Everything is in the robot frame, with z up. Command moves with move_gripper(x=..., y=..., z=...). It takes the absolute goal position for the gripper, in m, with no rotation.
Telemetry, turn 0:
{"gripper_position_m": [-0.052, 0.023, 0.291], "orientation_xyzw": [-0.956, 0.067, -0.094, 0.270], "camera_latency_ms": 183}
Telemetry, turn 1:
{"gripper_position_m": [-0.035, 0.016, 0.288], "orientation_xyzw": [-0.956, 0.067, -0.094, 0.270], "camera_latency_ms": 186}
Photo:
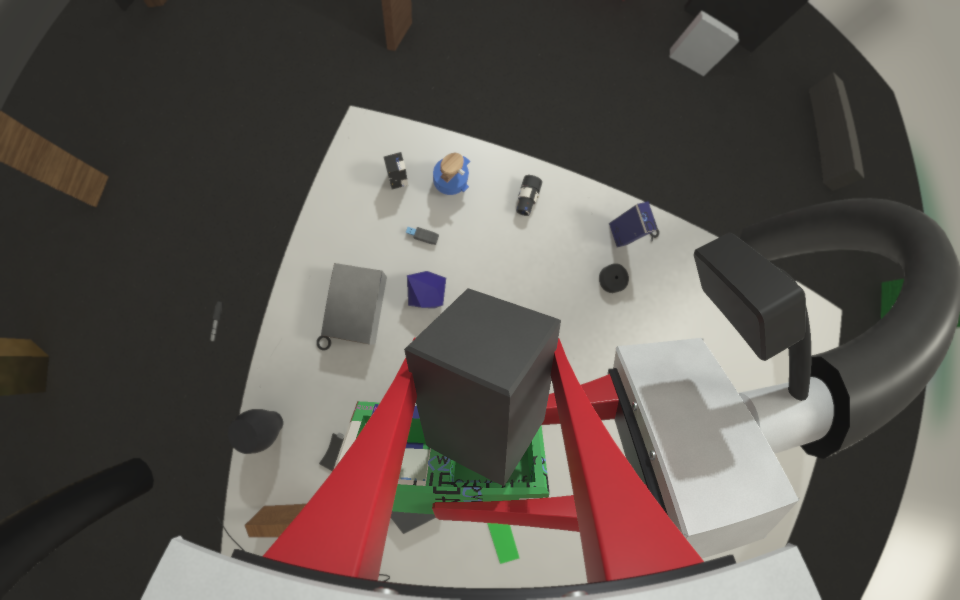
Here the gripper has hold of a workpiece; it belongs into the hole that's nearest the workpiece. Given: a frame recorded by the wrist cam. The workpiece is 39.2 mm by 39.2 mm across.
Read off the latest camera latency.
186 ms

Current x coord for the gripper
-0.035 m

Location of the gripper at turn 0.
[-0.052, 0.023, 0.291]
